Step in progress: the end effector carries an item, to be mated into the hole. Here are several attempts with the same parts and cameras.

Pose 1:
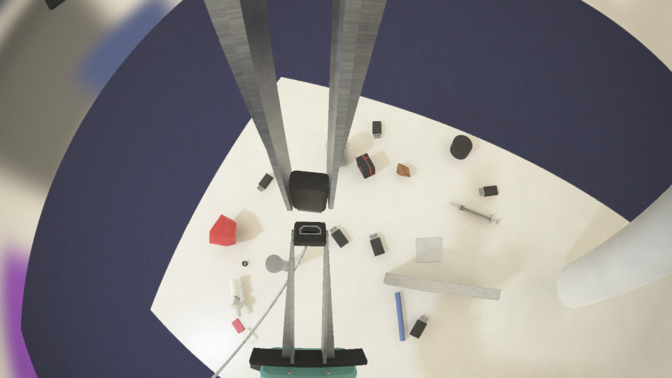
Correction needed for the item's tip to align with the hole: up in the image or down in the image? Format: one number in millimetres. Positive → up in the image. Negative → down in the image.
+0.1
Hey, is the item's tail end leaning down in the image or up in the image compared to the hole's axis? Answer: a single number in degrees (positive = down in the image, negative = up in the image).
0
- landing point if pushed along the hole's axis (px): (308,230)

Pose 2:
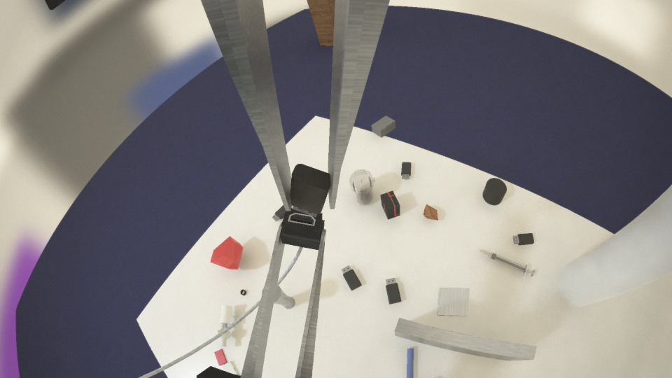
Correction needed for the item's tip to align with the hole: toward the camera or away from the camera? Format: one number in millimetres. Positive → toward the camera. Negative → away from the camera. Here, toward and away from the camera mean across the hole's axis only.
-0.6
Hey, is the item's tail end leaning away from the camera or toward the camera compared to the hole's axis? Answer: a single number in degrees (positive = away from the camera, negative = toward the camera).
-9
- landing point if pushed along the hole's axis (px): (306,219)

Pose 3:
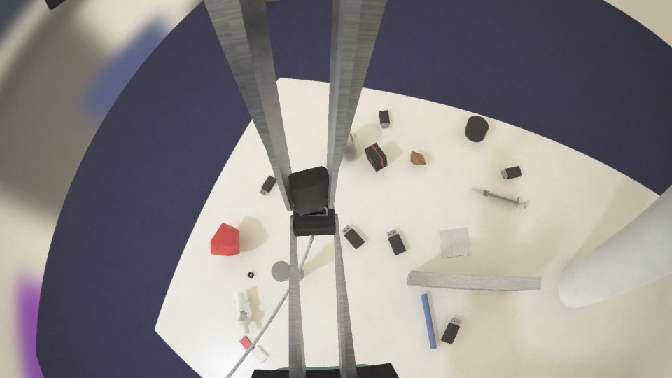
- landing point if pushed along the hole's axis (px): (310,210)

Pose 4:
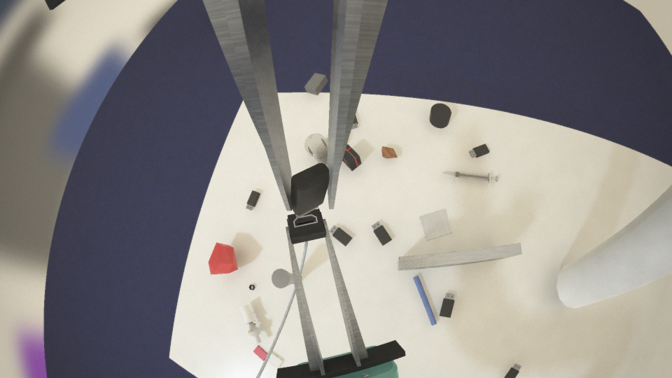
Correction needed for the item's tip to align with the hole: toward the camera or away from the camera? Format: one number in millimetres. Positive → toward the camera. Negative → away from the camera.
-4.6
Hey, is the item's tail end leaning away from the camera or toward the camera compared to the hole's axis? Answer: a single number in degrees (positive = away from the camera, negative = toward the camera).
0
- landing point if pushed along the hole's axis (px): (308,226)

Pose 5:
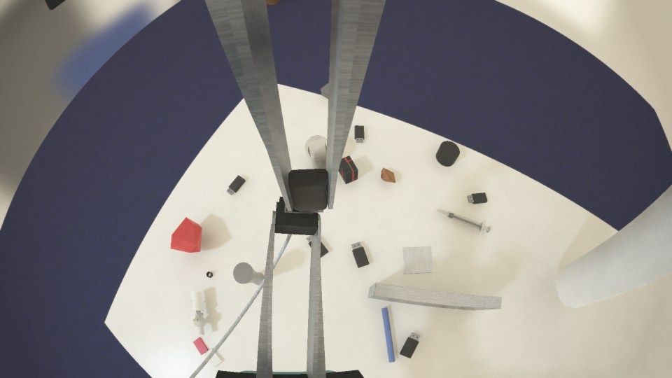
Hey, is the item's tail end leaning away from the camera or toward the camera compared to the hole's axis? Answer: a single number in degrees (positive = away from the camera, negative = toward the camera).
-6
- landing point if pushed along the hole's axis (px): (310,210)

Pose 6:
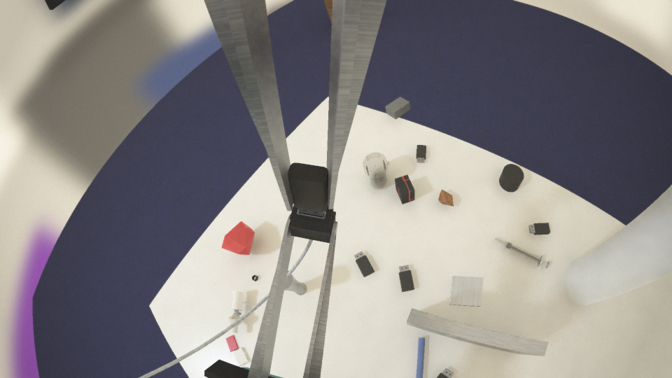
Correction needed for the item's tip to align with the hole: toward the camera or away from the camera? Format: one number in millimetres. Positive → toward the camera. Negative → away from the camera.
0.0
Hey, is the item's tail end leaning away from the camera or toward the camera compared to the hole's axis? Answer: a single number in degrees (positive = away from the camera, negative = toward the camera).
0
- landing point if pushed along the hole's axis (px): (311,211)

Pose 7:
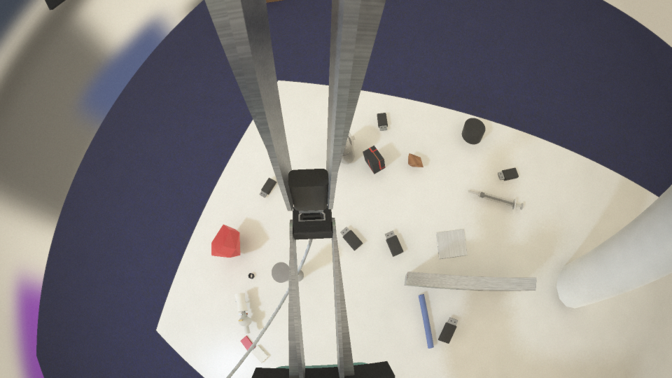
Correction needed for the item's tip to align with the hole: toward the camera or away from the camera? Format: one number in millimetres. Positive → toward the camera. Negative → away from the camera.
0.0
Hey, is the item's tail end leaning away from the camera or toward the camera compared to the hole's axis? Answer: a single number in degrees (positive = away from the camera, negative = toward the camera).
0
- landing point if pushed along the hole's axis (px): (311,215)

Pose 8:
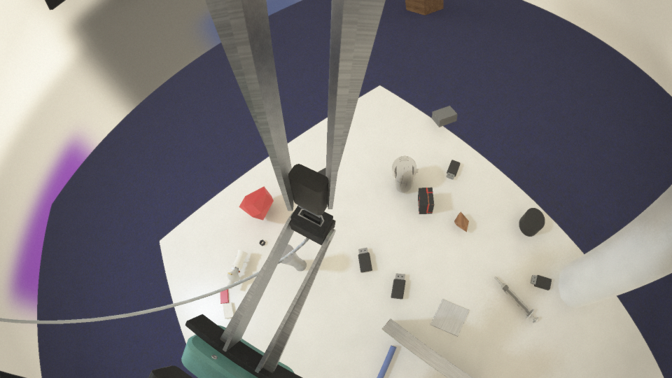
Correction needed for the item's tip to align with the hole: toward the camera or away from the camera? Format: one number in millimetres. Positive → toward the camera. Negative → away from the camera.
-0.1
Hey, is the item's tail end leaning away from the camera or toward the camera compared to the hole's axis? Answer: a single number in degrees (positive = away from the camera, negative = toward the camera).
0
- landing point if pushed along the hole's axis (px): (311,216)
